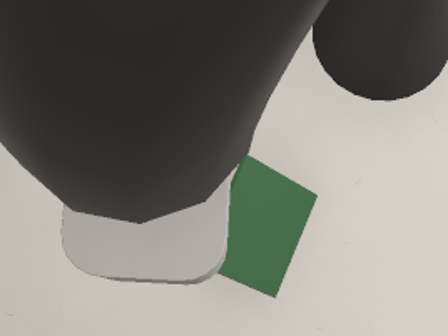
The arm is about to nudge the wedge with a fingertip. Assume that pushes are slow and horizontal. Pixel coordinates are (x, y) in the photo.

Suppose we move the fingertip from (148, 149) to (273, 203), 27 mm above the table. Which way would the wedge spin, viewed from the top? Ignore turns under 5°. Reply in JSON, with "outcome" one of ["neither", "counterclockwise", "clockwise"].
{"outcome": "clockwise"}
